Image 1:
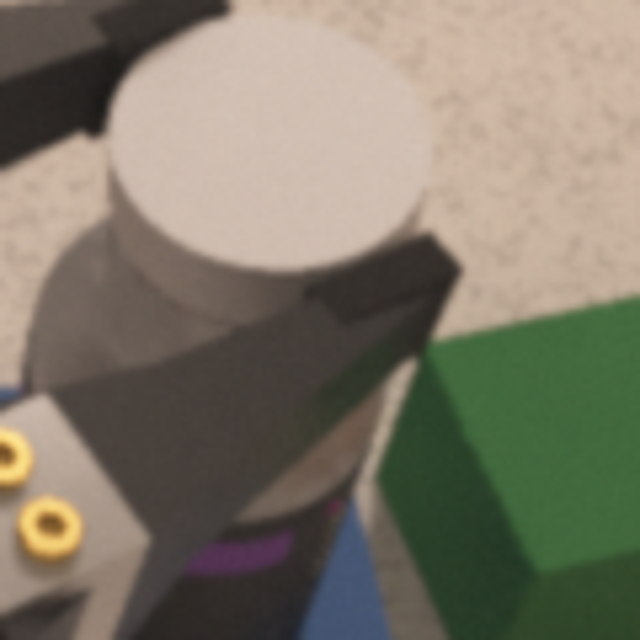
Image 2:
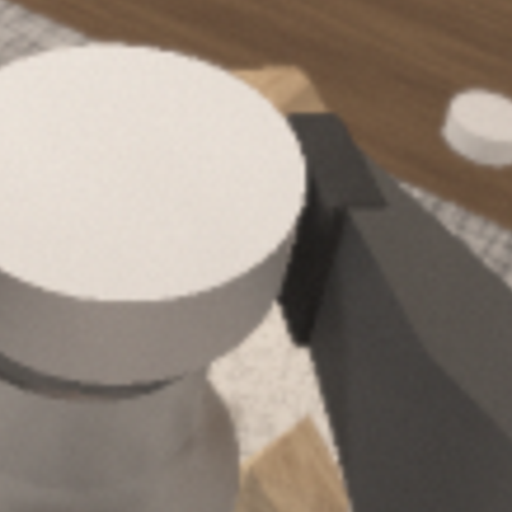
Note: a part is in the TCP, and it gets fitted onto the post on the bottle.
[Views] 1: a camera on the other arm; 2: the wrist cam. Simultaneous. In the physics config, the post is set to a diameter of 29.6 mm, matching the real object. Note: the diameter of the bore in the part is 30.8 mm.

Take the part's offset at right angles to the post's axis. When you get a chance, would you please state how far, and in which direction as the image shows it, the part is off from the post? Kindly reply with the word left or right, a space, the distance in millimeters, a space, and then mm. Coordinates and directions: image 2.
right 2.1 mm
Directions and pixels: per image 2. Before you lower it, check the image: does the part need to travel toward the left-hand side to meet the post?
Yes
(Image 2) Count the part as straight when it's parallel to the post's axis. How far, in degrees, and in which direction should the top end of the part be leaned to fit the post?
2° to the right
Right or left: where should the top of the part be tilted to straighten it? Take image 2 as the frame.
right
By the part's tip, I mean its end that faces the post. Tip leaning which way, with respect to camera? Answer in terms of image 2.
Away from the camera.
